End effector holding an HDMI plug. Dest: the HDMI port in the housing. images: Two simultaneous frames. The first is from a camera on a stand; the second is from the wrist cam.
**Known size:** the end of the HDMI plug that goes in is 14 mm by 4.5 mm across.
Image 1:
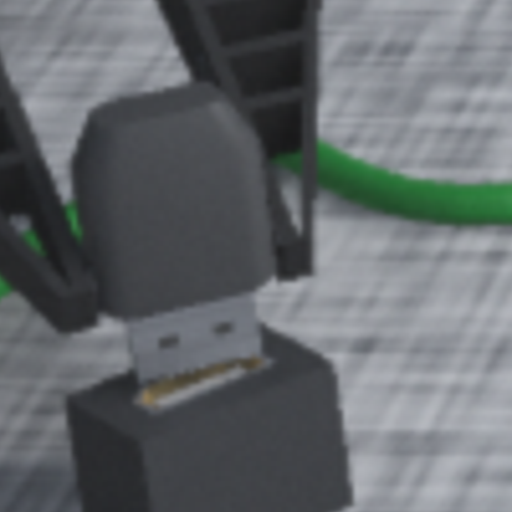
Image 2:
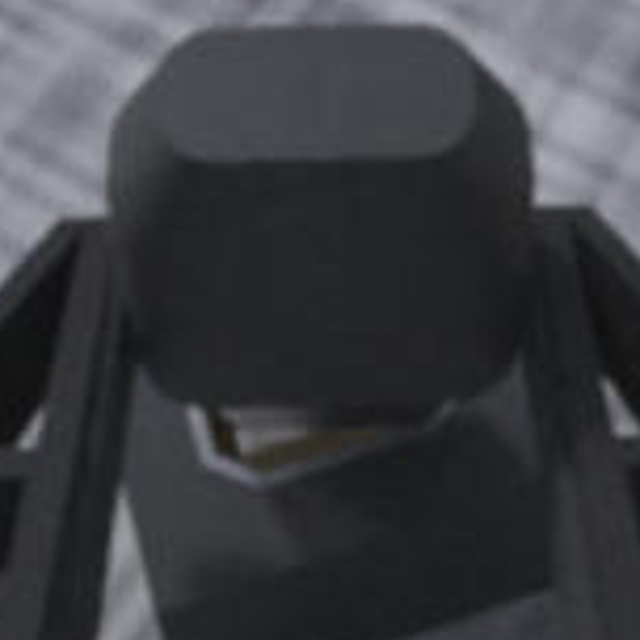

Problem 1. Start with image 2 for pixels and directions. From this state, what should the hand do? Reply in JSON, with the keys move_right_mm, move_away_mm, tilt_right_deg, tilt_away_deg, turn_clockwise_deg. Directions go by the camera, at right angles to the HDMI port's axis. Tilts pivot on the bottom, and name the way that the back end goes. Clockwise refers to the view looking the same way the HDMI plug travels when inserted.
{"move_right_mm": -0.1, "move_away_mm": 0.2, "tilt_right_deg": 0, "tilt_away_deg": 0, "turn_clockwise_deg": -17}
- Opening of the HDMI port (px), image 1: [199, 379]
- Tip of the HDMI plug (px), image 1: [195, 361]
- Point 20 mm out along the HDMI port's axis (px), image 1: [174, 218]
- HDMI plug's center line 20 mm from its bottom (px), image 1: [170, 199]
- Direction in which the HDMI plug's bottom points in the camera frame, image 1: [0.03, 0.89, 0.46]
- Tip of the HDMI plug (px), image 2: [332, 393]
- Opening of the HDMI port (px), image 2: [331, 407]
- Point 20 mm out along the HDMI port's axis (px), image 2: [322, 236]
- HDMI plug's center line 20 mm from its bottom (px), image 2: [322, 218]
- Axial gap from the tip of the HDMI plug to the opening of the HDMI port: 2.2 mm
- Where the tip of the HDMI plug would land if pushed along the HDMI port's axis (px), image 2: [332, 410]
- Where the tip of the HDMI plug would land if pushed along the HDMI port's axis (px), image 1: [198, 378]

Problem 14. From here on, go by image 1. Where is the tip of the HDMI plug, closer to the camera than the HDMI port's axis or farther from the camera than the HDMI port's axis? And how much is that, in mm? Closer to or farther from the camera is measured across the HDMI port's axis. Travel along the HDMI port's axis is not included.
0.2 mm farther
